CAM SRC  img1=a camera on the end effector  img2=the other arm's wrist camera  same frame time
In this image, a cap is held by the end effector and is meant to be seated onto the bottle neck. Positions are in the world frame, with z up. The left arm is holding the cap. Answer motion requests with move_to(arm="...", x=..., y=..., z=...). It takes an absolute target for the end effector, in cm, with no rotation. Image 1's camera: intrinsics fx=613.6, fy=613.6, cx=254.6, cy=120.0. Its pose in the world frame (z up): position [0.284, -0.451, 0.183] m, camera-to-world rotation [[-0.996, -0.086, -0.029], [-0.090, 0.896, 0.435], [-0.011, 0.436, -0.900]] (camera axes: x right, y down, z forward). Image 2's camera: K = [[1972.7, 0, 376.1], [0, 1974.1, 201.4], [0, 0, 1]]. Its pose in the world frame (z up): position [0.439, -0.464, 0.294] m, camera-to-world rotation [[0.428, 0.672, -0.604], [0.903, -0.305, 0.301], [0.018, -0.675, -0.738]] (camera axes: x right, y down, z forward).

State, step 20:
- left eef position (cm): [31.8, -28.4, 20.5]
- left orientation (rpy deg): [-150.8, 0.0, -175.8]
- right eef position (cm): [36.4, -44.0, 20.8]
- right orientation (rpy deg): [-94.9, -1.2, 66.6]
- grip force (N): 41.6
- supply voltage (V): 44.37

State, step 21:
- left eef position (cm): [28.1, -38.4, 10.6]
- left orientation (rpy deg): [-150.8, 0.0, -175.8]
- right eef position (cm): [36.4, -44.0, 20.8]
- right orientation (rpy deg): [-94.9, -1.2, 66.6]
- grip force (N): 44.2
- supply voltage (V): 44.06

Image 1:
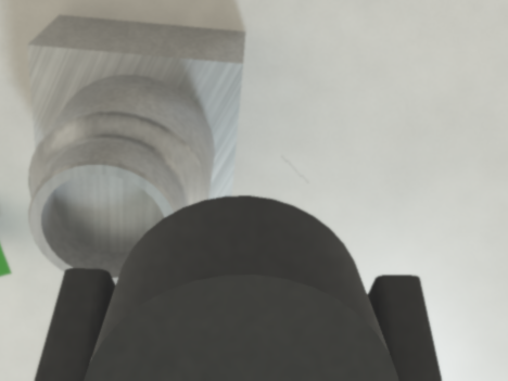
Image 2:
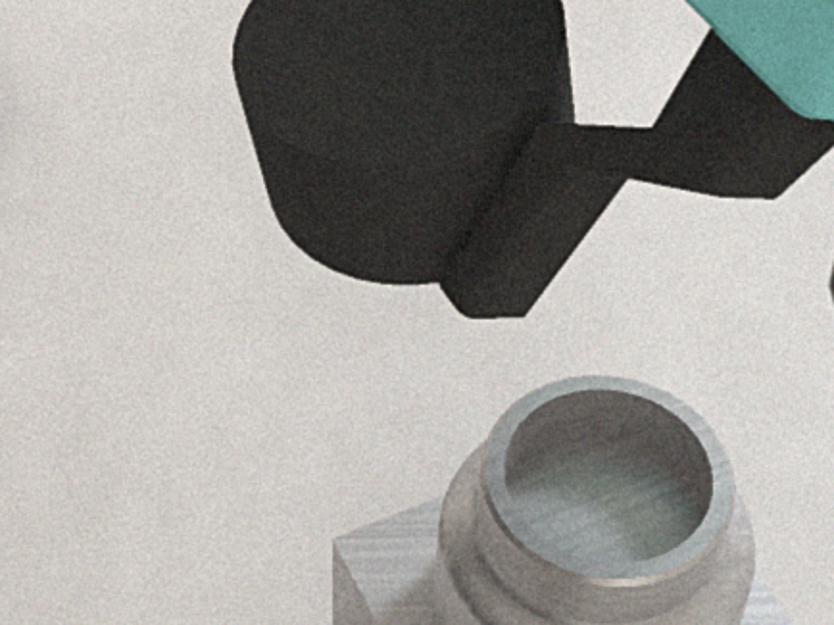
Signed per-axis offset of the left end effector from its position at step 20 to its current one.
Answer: [-3.7, -10.0, -9.9]
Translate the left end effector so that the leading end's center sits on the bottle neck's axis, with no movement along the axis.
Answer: move_to(arm="left", x=31.3, y=-36.9, z=10.6)
